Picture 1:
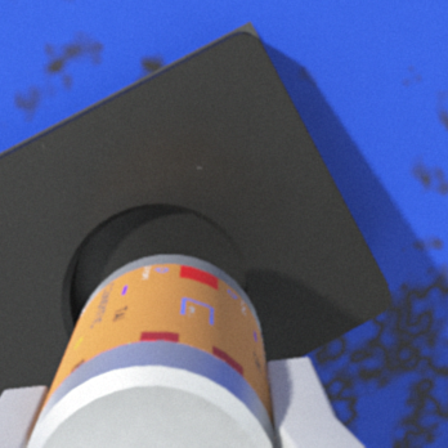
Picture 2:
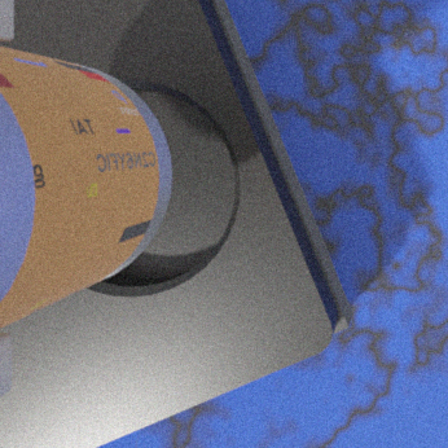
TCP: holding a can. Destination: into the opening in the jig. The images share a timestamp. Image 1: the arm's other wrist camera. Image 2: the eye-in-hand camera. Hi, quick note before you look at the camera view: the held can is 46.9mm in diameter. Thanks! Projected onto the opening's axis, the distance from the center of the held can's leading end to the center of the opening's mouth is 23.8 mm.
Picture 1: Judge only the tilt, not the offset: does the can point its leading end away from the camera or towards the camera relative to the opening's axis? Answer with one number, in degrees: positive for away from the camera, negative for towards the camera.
0
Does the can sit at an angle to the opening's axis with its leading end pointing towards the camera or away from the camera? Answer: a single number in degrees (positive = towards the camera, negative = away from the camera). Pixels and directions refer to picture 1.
0
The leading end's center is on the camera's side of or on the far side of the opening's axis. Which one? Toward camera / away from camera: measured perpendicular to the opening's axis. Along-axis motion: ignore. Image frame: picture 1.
Camera's side
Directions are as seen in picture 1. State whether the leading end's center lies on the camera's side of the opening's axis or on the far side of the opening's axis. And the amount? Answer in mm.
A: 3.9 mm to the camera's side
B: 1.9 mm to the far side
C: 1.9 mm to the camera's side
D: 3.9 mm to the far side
C
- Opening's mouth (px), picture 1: (158, 300)
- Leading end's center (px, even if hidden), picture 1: (169, 343)
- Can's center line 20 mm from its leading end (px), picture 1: (162, 396)
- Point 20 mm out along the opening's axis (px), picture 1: (151, 339)
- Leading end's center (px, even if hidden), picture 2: (63, 175)
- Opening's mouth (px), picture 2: (130, 188)
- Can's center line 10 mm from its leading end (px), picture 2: (26, 179)
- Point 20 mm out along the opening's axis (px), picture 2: (79, 197)
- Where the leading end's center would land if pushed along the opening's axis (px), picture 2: (128, 168)
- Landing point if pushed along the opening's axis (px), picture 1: (175, 296)
